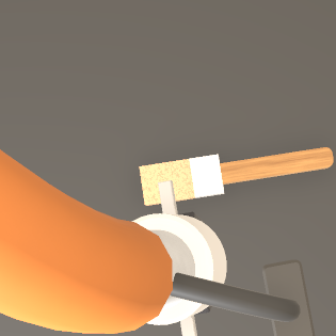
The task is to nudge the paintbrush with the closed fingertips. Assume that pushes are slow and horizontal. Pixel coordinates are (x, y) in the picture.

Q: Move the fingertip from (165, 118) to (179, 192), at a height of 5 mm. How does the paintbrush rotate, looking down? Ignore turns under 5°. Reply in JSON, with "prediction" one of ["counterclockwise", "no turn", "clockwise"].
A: {"prediction": "counterclockwise"}
